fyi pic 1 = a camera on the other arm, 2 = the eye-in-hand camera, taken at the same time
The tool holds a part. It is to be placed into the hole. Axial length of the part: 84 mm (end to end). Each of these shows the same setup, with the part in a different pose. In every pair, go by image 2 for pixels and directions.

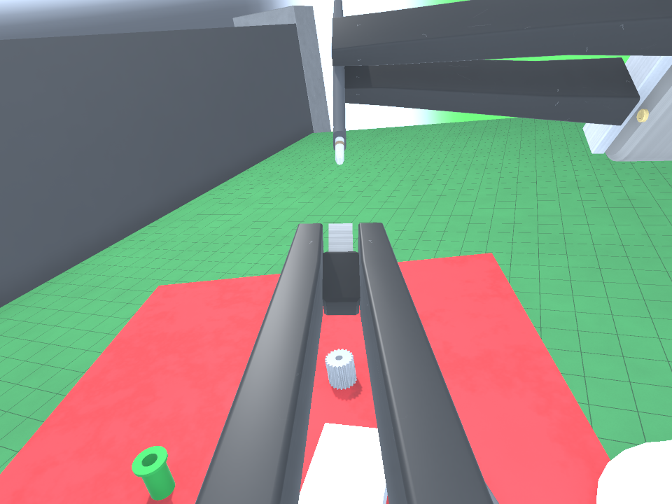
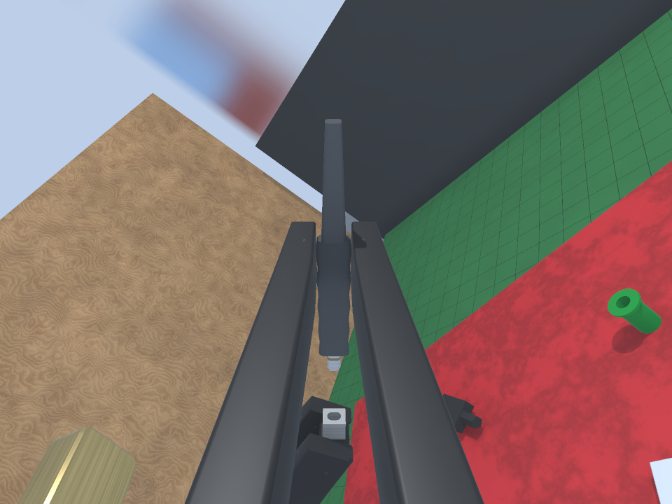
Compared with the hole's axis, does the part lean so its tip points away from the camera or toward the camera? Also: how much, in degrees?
0°
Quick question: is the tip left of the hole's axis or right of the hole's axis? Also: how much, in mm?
0.0 mm
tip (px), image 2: (333, 368)
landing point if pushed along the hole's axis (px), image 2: (334, 416)
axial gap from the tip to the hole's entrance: 25.8 mm

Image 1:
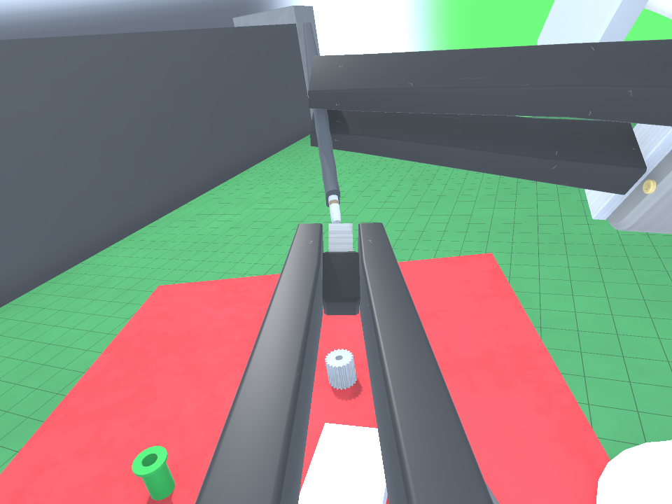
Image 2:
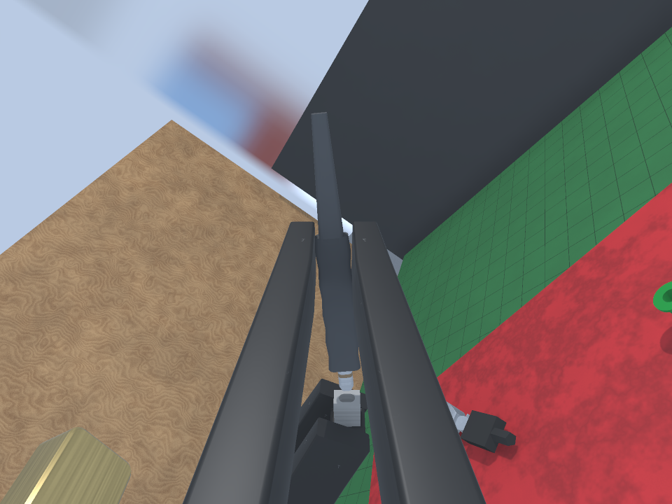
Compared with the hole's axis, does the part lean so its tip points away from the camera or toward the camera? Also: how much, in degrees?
toward, 7°
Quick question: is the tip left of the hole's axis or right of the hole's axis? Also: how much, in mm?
right, 0.1 mm
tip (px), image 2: (346, 388)
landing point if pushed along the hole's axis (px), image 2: (347, 395)
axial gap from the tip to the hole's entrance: 2.9 mm

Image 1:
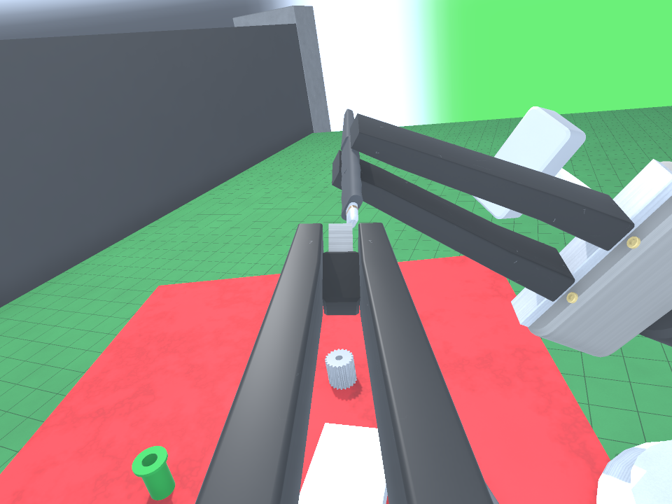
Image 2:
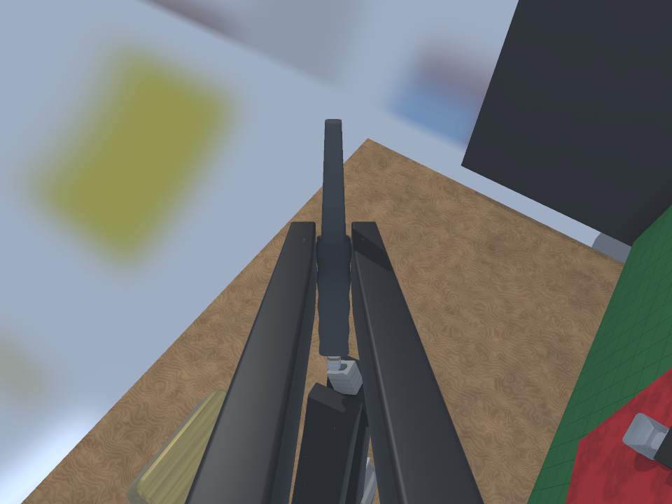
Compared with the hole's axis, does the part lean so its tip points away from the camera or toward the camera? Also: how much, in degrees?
away, 16°
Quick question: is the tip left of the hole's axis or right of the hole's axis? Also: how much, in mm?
left, 2.3 mm
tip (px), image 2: (333, 368)
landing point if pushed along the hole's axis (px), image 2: (336, 374)
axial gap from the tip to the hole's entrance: 2.5 mm

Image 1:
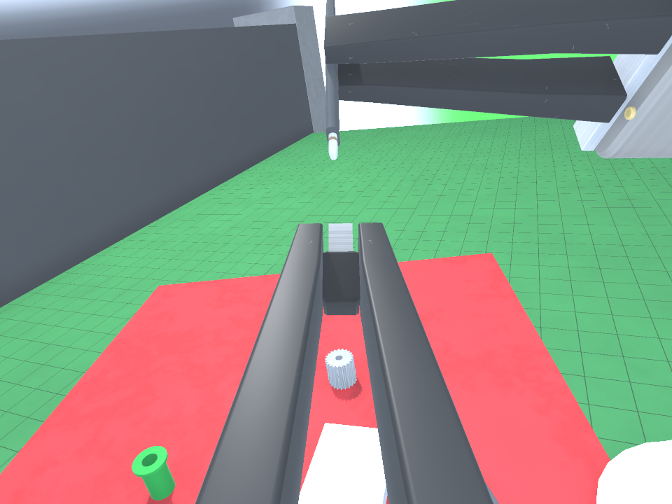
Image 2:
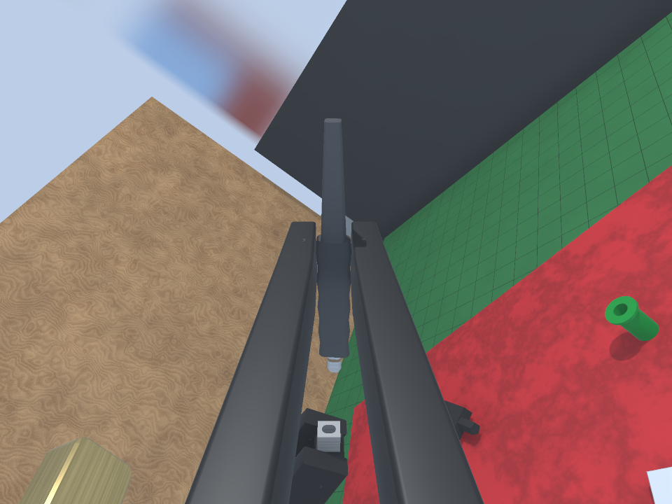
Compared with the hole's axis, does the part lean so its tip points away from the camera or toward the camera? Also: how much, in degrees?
toward, 1°
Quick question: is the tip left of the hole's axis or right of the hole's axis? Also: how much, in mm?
right, 2.1 mm
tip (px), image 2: (334, 370)
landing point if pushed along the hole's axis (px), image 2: (334, 424)
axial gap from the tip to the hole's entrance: 29.6 mm

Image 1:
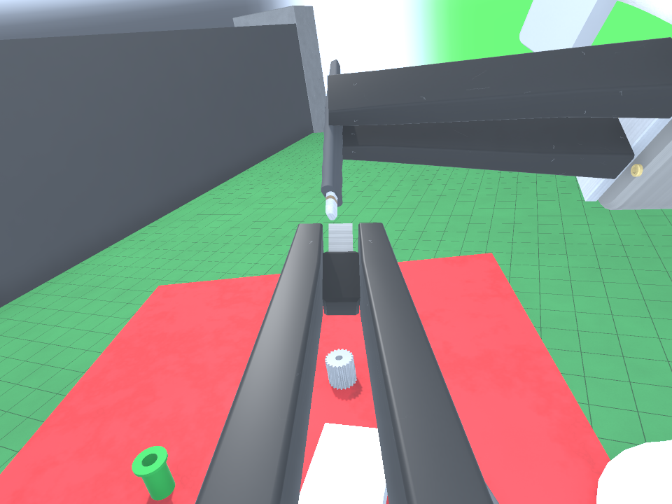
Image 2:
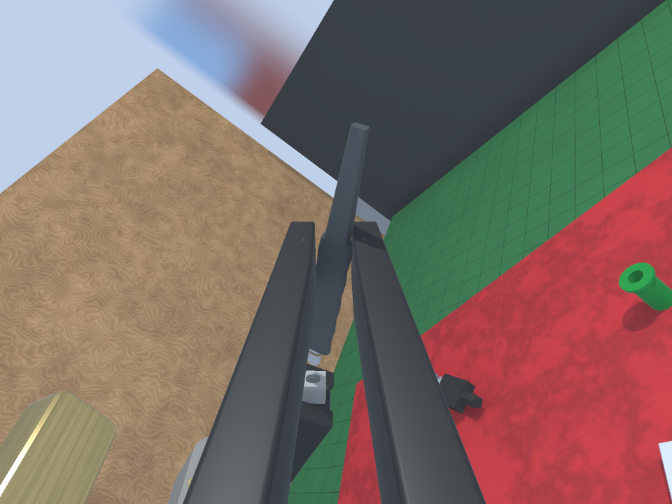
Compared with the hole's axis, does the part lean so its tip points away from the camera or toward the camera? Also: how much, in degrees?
away, 2°
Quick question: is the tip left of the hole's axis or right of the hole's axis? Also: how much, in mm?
right, 0.2 mm
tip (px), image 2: (313, 362)
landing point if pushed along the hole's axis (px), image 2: (313, 372)
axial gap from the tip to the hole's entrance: 5.0 mm
